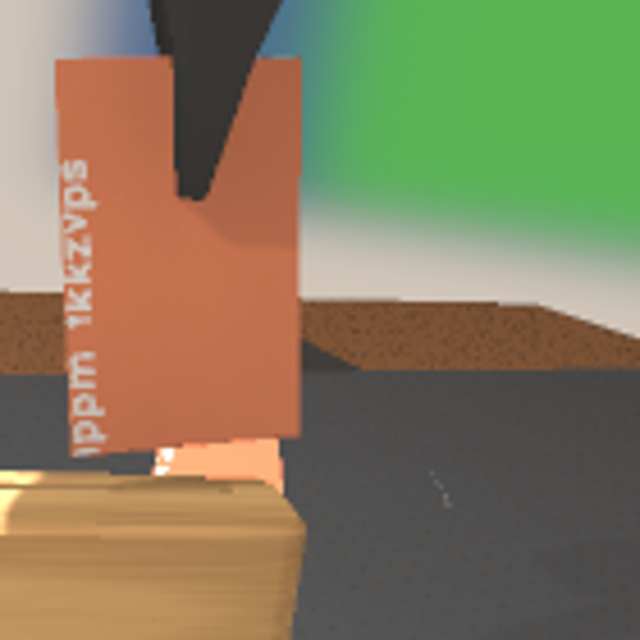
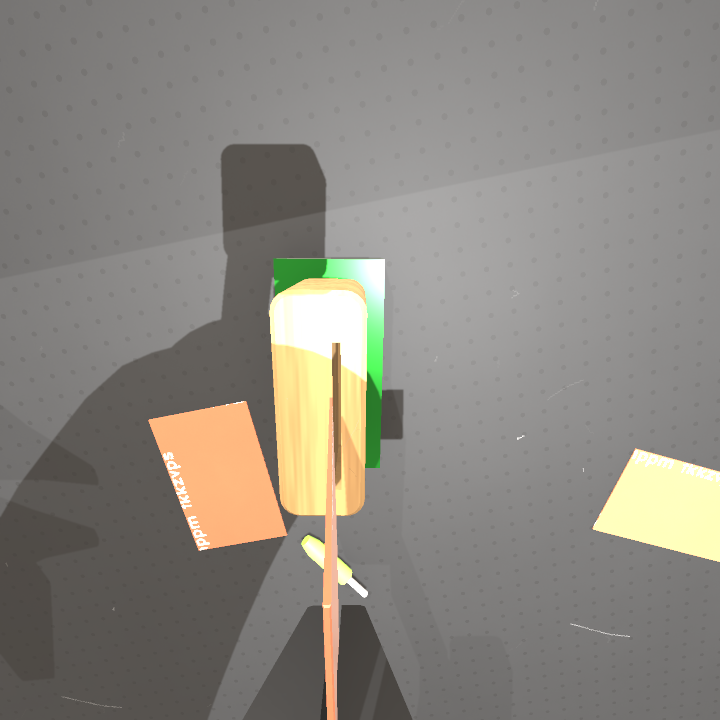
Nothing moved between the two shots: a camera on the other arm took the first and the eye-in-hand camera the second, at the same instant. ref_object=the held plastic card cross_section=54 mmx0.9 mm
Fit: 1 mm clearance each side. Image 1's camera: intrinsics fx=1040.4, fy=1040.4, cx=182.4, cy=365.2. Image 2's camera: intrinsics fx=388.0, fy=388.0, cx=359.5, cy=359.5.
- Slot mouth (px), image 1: (118, 488)
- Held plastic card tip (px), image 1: (187, 446)
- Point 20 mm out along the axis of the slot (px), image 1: (127, 405)
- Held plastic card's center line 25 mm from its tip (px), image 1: (185, 339)
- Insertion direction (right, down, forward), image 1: [-0.11, 0.96, 0.26]
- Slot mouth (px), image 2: (336, 420)
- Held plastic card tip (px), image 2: (333, 475)
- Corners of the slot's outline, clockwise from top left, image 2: (331, 342), (340, 342), (341, 489), (333, 489)
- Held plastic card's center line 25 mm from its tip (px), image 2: (333, 517)
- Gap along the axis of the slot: 11.0 mm
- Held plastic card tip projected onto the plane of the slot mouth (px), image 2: (335, 458)
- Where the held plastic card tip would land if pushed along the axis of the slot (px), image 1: (182, 490)
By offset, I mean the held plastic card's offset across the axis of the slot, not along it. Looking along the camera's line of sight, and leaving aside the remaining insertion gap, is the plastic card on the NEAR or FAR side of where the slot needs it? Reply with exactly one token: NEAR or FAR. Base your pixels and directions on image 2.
FAR
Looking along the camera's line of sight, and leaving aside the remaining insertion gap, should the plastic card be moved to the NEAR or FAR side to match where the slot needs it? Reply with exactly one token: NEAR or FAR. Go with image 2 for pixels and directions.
NEAR
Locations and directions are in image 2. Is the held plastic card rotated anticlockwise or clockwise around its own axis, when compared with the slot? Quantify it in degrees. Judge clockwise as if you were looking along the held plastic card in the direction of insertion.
1° anticlockwise
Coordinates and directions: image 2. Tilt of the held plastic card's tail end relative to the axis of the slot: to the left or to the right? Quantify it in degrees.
3° right
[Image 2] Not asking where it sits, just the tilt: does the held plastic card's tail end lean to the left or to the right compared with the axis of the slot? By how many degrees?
3° right
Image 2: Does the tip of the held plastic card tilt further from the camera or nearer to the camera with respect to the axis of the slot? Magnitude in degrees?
7° further
